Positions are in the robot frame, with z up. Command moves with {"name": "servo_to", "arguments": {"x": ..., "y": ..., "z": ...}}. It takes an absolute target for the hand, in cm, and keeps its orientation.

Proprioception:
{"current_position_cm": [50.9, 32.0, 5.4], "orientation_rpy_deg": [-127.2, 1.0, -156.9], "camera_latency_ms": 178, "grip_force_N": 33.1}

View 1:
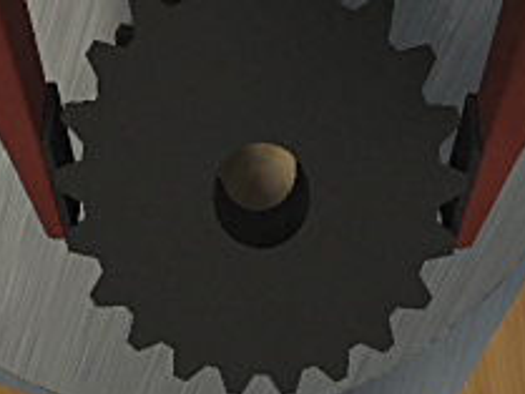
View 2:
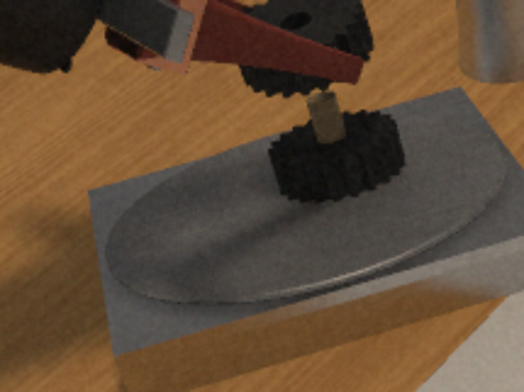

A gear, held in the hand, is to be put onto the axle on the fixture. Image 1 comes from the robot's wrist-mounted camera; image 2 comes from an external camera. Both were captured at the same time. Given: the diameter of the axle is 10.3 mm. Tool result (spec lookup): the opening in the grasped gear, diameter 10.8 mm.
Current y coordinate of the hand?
32.0 cm
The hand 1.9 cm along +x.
{"name": "servo_to", "arguments": {"x": 52.8, "y": 32.0, "z": 5.4}}
